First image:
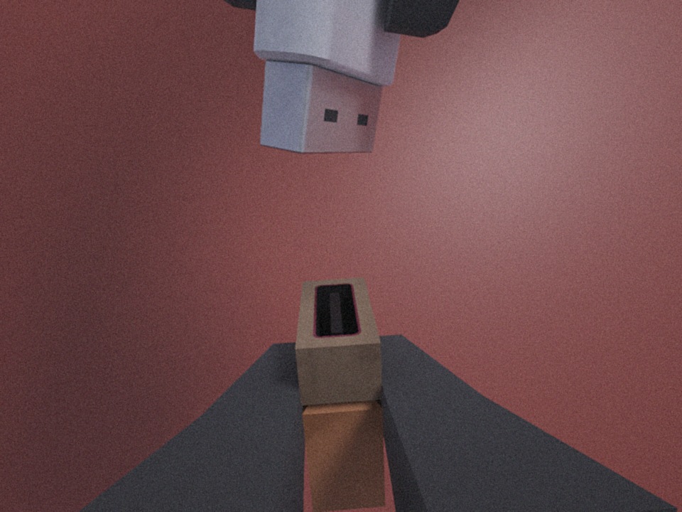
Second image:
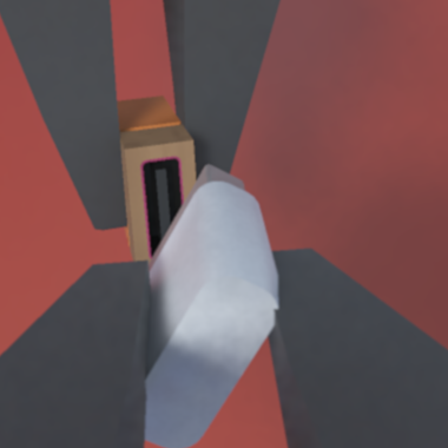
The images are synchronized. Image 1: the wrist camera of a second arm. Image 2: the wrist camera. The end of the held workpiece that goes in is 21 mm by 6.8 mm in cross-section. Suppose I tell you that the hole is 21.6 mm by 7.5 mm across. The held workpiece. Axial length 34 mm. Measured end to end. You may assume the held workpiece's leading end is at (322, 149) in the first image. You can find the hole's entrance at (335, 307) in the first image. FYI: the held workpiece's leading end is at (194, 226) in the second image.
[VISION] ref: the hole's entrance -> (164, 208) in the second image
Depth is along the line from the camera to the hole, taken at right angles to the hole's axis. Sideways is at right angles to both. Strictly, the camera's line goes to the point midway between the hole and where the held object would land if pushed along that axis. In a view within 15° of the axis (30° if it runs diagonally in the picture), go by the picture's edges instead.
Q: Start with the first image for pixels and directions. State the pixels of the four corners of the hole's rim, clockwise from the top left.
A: (316, 286), (350, 283), (359, 334), (315, 337)

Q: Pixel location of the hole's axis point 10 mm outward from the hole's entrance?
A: (332, 259)

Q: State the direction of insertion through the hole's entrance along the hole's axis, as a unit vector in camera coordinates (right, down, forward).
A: [0.06, 0.94, 0.33]

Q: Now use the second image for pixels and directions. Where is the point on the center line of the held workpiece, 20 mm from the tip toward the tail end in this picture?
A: (197, 295)

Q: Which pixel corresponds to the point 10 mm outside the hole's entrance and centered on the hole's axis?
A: (173, 230)

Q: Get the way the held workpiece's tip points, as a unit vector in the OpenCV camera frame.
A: [-0.05, -0.28, 0.96]

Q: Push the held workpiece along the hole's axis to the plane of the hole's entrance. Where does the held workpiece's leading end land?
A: (161, 160)

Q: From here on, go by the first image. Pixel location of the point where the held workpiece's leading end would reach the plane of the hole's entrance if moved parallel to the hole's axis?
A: (335, 335)

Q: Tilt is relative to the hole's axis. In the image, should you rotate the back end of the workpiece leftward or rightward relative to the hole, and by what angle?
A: Leftward, 11°

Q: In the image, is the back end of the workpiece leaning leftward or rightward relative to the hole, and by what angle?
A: Rightward, 11°

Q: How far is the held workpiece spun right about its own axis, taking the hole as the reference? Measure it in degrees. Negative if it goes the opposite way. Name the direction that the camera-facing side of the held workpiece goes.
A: -32

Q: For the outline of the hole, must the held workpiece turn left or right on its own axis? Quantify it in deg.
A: 32° right

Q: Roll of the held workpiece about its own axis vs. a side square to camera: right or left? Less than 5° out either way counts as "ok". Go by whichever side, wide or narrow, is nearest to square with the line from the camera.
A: Left

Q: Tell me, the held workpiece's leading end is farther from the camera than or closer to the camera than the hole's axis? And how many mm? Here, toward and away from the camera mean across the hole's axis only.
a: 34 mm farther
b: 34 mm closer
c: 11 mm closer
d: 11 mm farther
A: c

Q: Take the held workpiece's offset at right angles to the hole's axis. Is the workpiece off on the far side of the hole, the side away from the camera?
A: No

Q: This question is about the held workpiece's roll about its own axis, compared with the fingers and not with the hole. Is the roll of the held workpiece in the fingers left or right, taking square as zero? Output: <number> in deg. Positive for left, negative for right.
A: 32

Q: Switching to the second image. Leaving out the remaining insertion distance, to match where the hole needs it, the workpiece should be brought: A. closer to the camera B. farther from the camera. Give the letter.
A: B

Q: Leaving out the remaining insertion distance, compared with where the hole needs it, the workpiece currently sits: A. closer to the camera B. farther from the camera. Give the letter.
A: A
